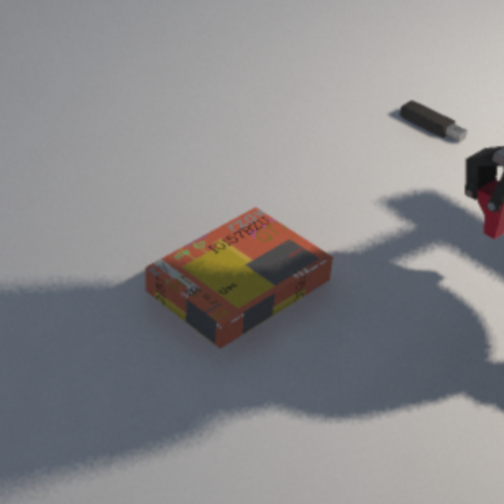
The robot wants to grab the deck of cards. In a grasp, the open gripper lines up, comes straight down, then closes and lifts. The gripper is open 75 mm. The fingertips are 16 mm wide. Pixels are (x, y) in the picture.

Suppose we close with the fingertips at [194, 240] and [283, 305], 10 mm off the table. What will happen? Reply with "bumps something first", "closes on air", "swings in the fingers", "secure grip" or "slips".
secure grip
